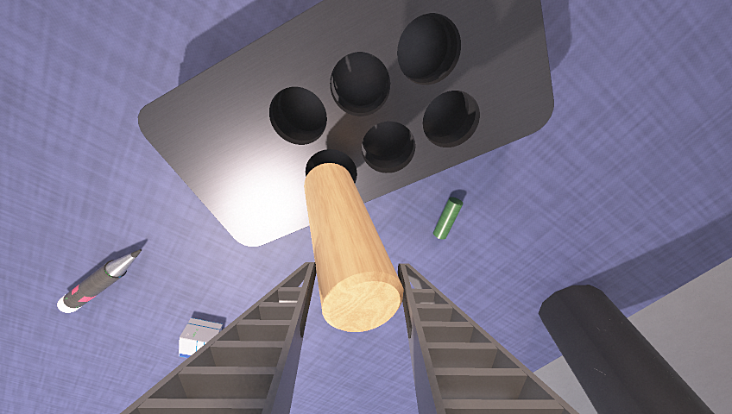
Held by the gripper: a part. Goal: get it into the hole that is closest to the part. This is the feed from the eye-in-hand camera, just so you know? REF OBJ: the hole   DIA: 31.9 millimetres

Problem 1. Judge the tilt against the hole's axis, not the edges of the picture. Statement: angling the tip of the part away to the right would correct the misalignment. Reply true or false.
true
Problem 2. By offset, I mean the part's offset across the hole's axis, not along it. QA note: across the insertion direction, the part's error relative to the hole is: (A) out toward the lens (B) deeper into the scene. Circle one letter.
A
